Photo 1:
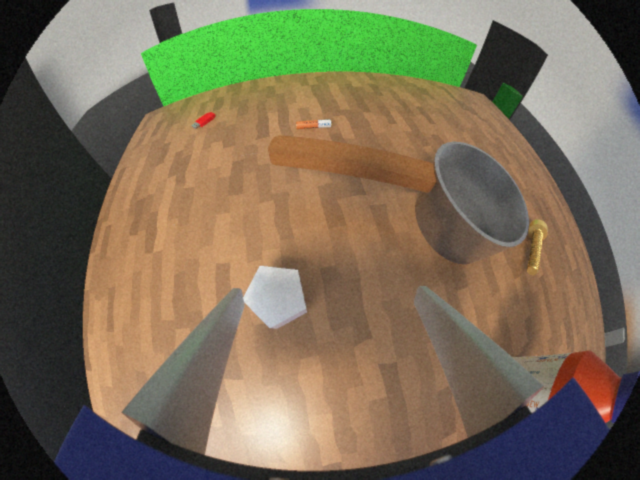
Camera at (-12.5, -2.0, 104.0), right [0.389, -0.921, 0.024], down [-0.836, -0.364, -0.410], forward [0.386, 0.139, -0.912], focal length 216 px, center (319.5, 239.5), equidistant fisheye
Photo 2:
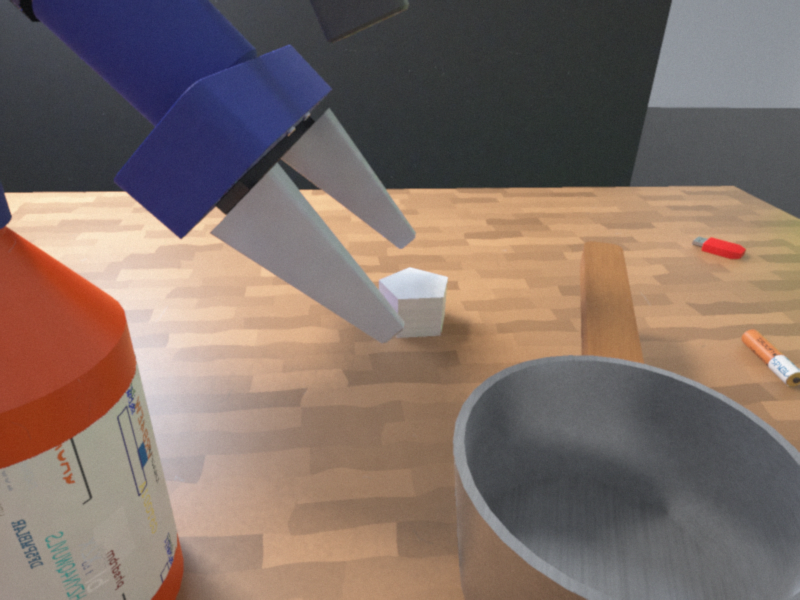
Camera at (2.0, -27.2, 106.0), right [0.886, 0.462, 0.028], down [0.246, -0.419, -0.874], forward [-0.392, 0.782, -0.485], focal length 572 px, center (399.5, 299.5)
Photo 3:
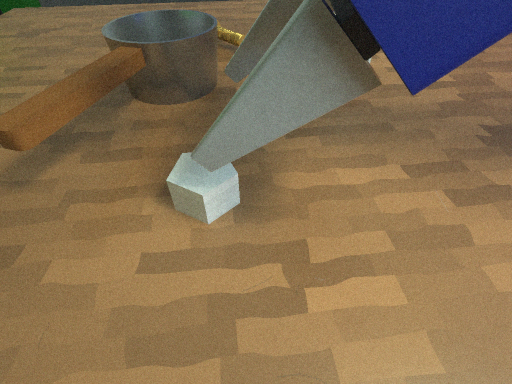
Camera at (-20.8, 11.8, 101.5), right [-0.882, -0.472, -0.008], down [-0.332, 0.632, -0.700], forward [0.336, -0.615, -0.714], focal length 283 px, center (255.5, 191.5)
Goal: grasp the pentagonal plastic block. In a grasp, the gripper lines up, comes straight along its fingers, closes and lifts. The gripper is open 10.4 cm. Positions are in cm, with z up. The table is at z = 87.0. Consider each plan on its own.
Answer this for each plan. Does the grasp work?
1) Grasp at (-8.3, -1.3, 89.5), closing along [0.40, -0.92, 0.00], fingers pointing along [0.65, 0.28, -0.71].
No.
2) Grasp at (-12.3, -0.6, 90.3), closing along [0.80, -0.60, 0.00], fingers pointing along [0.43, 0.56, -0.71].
No.
